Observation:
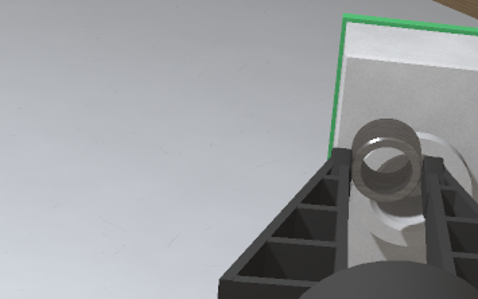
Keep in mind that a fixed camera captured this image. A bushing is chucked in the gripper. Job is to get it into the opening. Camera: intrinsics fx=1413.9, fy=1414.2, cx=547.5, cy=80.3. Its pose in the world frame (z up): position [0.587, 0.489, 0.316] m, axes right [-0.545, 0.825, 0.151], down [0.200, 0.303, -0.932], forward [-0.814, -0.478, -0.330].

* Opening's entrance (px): (412, 192)
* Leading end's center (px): (386, 150)
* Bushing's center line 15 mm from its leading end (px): (386, 169)
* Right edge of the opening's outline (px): (450, 191)
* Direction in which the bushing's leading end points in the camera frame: [-0.11, -0.35, 0.93]
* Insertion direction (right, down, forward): [-0.11, -0.35, 0.93]
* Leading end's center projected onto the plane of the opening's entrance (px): (386, 137)

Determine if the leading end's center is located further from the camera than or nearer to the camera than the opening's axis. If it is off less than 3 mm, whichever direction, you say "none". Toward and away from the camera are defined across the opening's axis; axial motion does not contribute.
Nearer

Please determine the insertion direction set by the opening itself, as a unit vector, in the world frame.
[-0.77, -0.64, 0.00]

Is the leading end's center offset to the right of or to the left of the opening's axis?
Left

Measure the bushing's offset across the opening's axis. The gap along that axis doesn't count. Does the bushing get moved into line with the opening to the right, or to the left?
right

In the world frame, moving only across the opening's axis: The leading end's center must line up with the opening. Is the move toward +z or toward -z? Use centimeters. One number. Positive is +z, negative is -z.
-1.90

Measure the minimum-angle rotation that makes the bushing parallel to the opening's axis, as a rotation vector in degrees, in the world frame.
[0, 0, 0]

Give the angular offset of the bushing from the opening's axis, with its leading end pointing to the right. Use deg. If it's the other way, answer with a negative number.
0

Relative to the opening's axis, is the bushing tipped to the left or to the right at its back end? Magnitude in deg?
0°

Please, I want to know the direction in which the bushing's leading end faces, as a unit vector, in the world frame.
[-0.77, -0.64, 0.01]
